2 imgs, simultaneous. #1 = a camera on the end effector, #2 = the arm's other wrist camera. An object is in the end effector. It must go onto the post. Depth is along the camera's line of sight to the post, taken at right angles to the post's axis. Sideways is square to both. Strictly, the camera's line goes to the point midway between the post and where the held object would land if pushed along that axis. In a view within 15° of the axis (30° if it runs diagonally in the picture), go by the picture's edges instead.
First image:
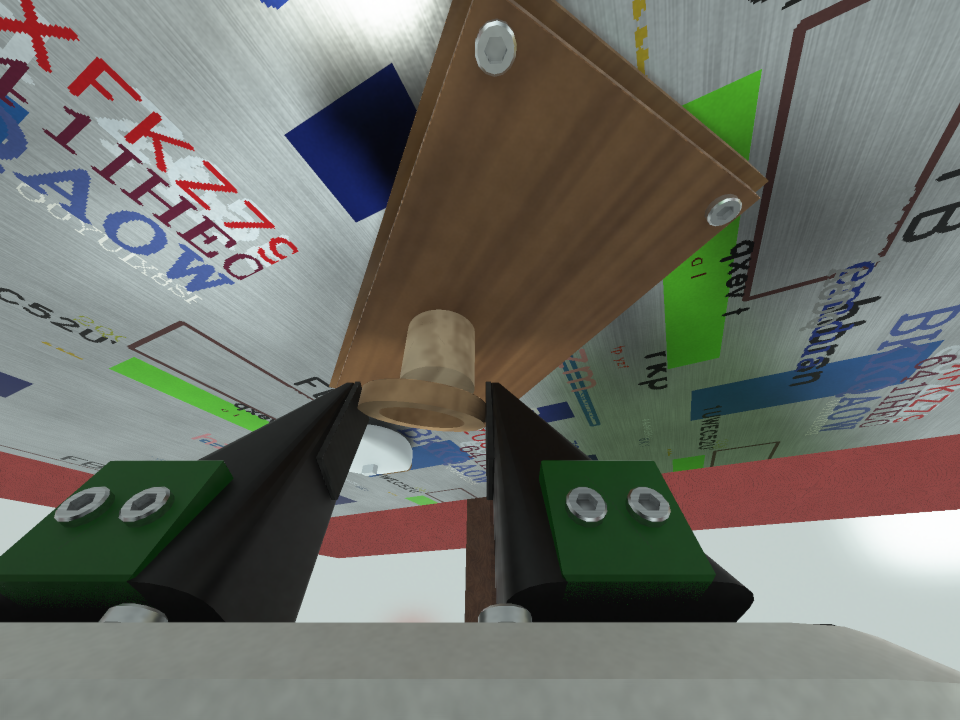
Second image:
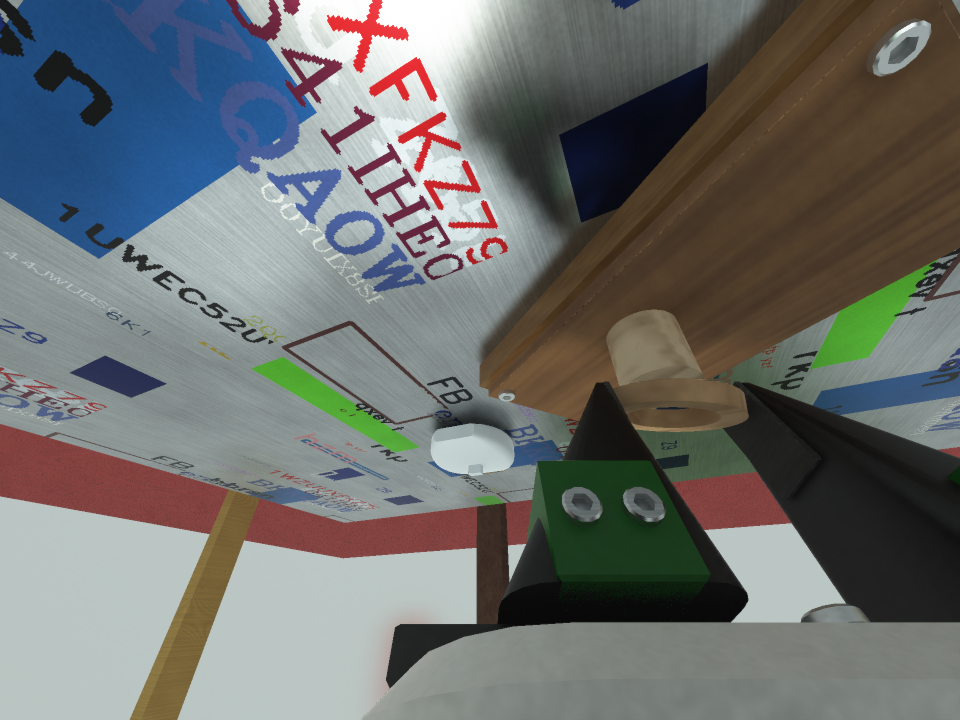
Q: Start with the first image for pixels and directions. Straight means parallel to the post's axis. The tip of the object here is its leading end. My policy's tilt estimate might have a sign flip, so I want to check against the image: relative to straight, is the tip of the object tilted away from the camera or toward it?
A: The tip is tilted toward the camera.
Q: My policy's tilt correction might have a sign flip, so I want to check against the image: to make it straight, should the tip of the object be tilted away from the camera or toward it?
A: The tip should be tilted away from the camera.
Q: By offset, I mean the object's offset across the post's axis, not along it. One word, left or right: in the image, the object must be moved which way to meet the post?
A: right
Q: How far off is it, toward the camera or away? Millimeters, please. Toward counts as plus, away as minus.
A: +3.9 mm
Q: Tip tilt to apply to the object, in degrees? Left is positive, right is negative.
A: +4°
